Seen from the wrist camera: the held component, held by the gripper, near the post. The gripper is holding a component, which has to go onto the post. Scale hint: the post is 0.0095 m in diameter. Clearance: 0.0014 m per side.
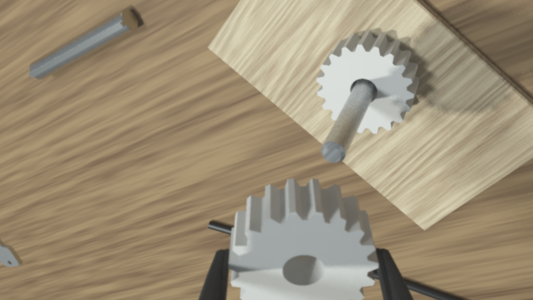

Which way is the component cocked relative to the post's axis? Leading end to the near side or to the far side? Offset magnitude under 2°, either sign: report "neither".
far side

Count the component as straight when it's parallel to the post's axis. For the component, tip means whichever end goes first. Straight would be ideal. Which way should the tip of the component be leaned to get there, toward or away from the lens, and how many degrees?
Toward the lens, 8°
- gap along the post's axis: 41.5 mm
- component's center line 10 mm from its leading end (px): [302, 256]
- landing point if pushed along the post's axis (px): [336, 161]
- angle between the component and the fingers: 0°

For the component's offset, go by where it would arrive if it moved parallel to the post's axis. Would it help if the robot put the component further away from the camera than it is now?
No

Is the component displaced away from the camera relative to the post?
Yes
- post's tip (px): [332, 154]
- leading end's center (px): [301, 234]
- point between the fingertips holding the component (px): [302, 253]
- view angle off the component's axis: 41°
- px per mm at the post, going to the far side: 2.2

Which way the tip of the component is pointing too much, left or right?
It points too much to the left.

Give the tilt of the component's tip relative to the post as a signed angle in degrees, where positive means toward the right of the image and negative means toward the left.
-19°

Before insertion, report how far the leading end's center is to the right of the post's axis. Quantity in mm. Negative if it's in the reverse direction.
2.5

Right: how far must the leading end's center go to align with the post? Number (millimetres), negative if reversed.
-2.5
